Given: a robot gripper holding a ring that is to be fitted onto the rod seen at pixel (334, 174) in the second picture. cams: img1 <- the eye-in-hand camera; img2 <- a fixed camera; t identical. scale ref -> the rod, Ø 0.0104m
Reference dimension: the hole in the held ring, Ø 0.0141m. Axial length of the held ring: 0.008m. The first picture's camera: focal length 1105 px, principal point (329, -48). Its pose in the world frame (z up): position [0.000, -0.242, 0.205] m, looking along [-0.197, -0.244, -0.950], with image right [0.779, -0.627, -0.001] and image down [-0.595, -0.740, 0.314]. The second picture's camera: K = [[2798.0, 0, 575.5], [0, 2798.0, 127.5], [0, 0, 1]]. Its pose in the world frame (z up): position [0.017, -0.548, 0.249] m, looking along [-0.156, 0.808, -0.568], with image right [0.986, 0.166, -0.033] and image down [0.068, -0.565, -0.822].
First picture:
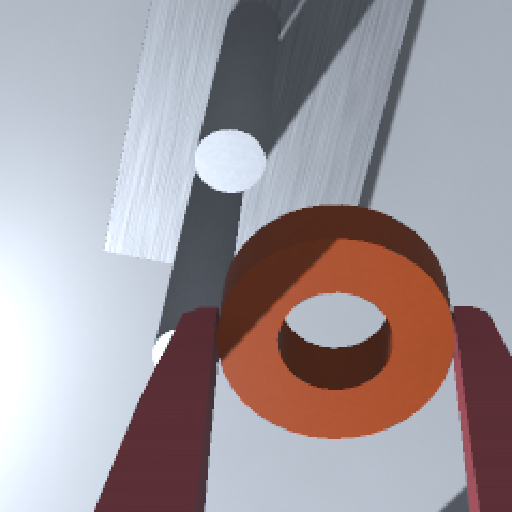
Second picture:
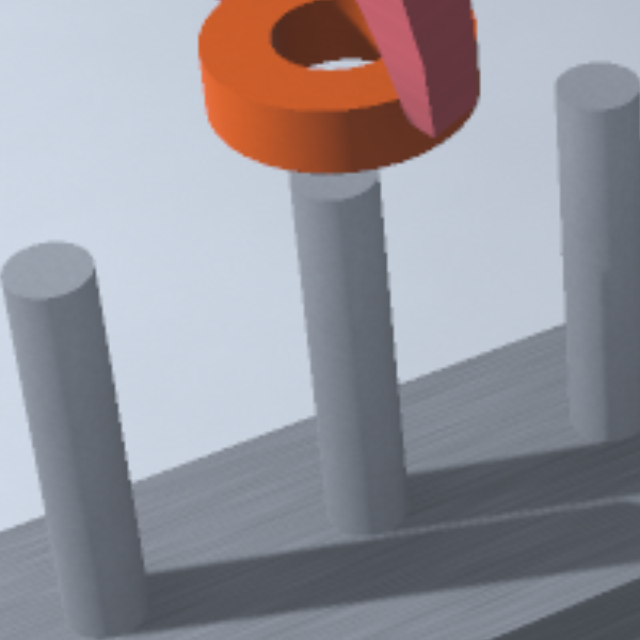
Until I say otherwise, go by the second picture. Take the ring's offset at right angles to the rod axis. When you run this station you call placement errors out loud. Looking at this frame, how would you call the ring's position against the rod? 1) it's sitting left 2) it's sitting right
2
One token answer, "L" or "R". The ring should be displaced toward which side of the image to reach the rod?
L
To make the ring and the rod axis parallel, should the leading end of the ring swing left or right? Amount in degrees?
0°
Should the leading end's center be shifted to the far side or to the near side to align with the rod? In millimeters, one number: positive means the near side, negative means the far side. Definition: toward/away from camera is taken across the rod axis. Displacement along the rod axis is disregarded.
-17.2
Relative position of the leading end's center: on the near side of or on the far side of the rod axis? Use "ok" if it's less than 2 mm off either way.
near side
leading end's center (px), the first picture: (335, 301)
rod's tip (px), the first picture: (230, 161)
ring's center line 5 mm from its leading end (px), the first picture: (335, 326)
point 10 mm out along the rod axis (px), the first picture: (223, 197)
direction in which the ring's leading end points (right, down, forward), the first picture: [0.00, -0.31, 0.95]
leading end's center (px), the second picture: (343, 96)
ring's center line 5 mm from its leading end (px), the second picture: (339, 56)
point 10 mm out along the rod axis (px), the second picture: (326, 102)
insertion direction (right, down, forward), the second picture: [0.03, 0.82, 0.57]
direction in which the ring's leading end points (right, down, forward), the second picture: [0.03, 0.82, 0.57]
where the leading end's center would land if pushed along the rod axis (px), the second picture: (359, 261)
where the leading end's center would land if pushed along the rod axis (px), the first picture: (334, 210)
